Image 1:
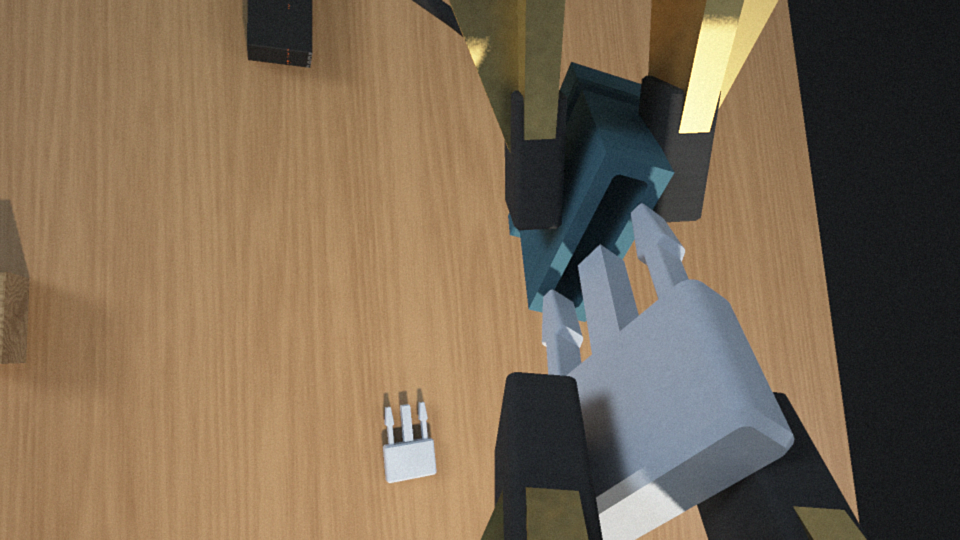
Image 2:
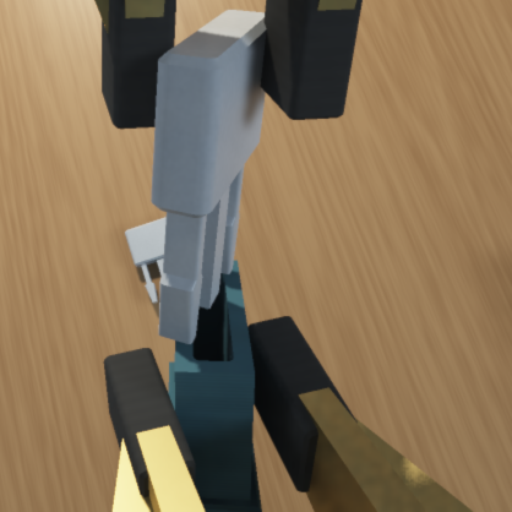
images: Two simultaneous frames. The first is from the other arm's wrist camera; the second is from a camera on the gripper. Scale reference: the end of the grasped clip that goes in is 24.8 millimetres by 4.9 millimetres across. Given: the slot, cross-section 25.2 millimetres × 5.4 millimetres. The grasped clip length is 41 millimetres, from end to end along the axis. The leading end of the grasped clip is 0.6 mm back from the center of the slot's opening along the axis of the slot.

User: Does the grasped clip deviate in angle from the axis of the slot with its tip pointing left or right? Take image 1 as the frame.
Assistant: Right
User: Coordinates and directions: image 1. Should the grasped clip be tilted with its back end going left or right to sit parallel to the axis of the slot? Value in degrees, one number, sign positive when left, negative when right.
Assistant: -2
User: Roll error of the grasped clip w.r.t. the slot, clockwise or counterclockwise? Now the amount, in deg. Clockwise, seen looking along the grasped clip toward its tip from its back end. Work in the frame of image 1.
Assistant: Clockwise, 19 degrees
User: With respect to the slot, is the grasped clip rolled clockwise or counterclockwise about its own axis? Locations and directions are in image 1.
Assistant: Clockwise
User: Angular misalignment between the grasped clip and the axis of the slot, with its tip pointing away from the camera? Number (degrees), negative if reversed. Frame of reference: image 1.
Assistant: 4
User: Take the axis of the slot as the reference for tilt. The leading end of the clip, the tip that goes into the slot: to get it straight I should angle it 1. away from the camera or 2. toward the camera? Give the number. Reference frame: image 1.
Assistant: 2
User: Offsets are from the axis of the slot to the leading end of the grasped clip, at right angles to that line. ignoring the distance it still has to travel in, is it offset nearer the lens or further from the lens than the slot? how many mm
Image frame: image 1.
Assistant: further from the lens, 2 mm
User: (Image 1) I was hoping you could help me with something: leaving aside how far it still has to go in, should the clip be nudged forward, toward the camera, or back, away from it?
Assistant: forward
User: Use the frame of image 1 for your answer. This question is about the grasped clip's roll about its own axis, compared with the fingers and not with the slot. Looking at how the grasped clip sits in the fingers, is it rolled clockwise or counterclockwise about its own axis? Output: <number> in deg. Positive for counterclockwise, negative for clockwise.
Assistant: -31
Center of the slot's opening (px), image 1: (594, 247)
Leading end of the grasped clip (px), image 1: (600, 261)
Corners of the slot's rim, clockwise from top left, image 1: (615, 173), (650, 182), (577, 309), (547, 302)
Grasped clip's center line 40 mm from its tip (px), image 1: (650, 496)
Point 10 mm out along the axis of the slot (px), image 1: (606, 290)
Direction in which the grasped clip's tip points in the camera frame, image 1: [0.05, -0.59, 0.81]
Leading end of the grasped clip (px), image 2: (198, 298)
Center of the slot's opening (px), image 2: (209, 309)
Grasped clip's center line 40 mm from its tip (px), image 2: (221, 39)
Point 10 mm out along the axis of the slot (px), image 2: (210, 250)
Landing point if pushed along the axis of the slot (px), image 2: (198, 302)
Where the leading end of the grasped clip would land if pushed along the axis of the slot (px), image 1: (599, 258)
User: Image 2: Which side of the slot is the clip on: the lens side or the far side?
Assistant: the far side
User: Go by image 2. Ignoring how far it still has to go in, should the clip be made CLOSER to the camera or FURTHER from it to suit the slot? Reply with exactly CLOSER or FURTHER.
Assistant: CLOSER
